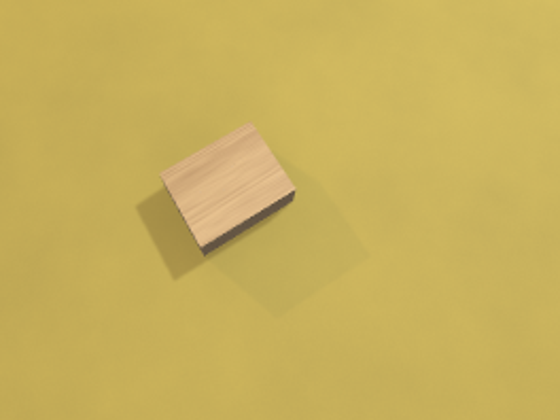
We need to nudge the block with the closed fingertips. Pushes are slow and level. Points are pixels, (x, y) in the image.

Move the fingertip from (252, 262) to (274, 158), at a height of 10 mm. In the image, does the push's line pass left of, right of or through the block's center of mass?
Right of it

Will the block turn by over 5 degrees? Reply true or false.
true
